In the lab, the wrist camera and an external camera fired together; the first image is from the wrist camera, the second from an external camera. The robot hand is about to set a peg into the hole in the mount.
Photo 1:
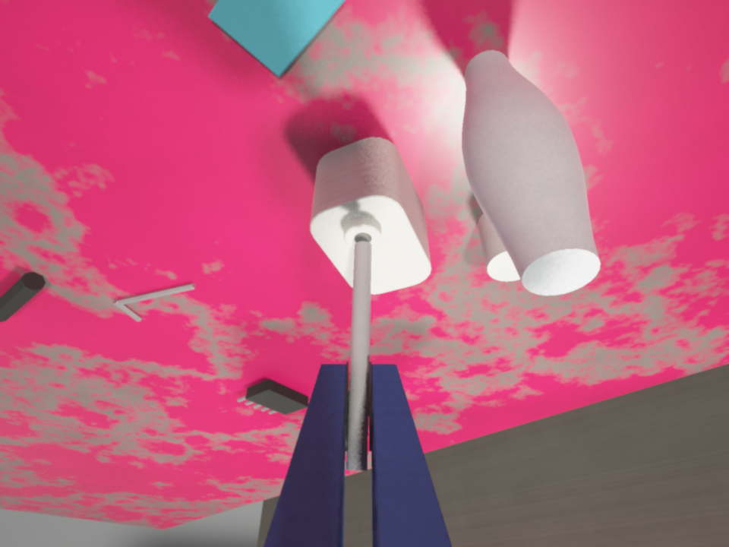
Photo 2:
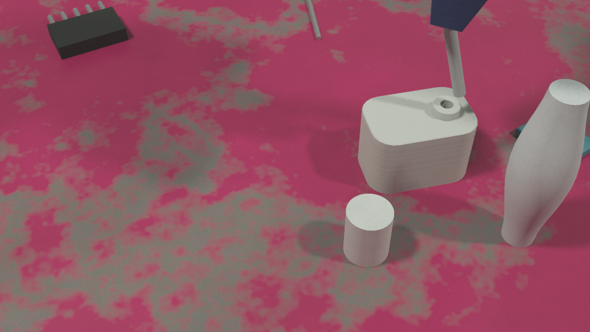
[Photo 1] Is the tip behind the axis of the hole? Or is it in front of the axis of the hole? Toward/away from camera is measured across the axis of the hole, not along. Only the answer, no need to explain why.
in front
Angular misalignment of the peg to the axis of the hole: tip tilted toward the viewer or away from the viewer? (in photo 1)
toward
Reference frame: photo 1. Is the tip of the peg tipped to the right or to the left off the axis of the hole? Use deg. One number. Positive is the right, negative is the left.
1
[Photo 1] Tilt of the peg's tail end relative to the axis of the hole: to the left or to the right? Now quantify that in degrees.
left, 1°
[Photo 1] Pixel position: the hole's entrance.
(362, 238)
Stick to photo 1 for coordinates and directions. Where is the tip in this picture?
(363, 245)
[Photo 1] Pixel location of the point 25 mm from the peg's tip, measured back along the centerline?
(361, 319)
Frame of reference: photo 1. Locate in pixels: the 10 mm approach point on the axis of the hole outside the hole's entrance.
(362, 261)
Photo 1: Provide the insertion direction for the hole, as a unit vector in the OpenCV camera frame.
[0.01, -0.77, 0.64]
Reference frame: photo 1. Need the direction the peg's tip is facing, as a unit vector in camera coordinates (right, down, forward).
[0.03, -0.92, 0.40]
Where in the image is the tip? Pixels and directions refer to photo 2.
(459, 93)
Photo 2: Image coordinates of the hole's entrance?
(447, 104)
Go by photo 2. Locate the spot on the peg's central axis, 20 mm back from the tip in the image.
(454, 57)
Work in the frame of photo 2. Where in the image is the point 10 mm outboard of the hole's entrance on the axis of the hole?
(450, 87)
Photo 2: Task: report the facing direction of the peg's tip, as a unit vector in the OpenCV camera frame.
[0.27, 0.72, 0.64]
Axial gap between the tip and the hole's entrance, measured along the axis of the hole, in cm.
0.72 cm
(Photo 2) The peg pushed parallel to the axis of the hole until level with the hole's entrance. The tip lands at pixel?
(457, 105)
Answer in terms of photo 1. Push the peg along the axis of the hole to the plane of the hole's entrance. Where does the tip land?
(363, 229)
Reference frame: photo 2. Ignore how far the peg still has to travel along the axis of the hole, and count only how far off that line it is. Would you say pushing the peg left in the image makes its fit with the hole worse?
No
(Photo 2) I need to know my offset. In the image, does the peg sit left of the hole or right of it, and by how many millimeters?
Right of it, 4.6 mm
